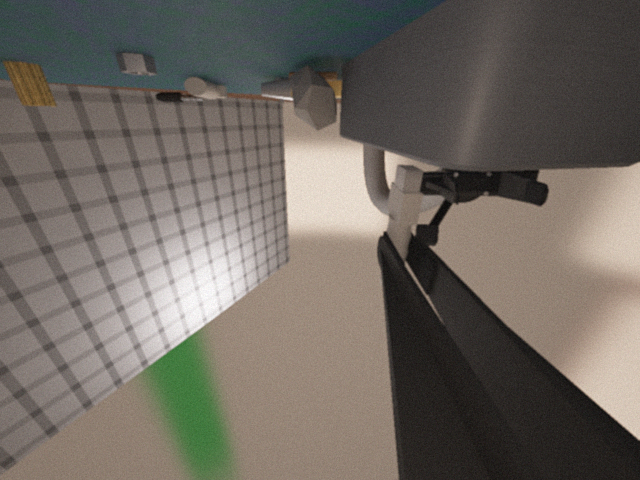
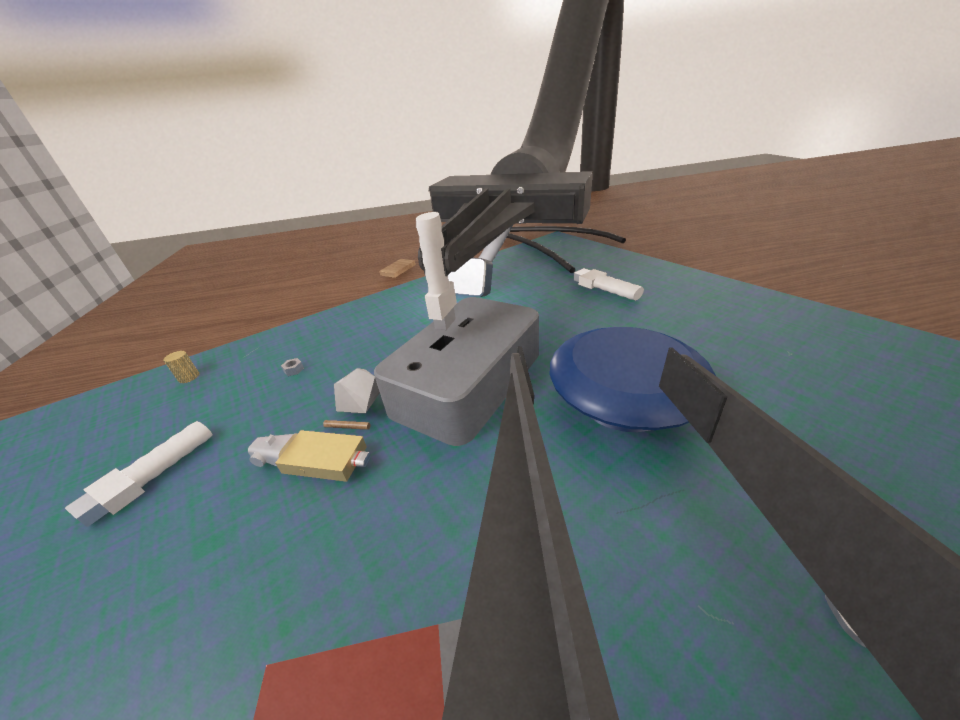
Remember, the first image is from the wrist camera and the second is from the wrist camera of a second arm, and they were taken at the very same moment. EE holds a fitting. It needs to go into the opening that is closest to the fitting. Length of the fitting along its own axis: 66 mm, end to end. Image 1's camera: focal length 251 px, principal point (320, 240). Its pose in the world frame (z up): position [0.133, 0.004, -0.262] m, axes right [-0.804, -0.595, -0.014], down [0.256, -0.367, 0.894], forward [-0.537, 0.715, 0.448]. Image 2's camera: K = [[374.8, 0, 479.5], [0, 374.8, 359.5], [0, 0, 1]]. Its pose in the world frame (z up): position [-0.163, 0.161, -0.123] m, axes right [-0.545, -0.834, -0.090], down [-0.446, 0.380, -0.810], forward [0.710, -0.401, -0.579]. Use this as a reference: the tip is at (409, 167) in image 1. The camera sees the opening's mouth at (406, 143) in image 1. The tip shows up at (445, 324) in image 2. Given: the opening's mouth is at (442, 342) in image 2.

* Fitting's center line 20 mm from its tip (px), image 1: (402, 208)
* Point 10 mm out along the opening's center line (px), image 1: (403, 165)
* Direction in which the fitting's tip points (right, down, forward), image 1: [0.01, -0.89, -0.45]
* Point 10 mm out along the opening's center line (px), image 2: (439, 329)
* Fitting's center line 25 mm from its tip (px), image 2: (439, 288)
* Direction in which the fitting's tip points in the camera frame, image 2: [0.09, 0.81, 0.58]
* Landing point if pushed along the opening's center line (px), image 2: (447, 337)
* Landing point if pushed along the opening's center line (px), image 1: (413, 145)

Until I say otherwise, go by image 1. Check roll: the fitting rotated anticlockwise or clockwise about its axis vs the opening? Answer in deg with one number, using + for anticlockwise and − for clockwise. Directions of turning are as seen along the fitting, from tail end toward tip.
11

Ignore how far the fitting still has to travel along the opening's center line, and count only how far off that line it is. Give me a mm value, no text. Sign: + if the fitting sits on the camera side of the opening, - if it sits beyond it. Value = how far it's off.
6.2

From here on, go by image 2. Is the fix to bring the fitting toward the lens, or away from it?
Toward the lens, 5.5 mm.
